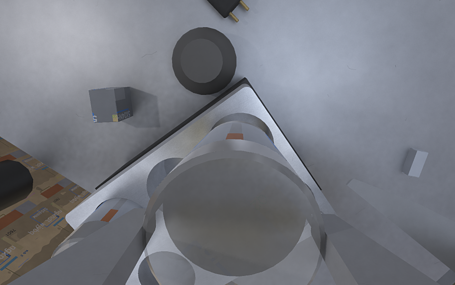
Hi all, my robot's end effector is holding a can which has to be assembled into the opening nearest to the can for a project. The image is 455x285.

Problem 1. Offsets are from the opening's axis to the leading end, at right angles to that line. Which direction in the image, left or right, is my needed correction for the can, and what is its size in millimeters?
Right, 2.8 mm
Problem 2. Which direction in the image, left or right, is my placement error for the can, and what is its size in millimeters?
Left, 2.8 mm
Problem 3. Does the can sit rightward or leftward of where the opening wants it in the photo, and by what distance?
Leftward, 2.8 mm
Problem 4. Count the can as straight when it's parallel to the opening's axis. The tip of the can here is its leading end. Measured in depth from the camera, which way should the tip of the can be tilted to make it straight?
Toward the camera
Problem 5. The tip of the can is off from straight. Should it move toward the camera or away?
toward
